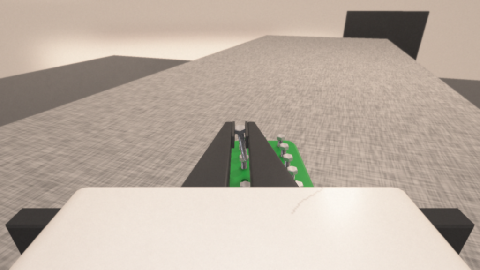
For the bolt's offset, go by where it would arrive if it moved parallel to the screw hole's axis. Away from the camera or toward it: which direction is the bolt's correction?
Toward the camera.

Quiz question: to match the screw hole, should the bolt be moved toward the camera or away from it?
Toward it

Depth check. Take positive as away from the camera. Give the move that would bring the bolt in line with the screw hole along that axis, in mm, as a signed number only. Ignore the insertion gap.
-2.7

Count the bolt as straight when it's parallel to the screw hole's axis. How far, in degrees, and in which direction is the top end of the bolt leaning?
8° to the left

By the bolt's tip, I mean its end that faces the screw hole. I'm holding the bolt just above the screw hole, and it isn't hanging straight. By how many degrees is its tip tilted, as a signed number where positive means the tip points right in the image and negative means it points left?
8°

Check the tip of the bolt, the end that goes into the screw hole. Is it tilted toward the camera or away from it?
Away from it

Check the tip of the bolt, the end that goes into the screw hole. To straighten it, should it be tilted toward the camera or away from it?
Toward the camera
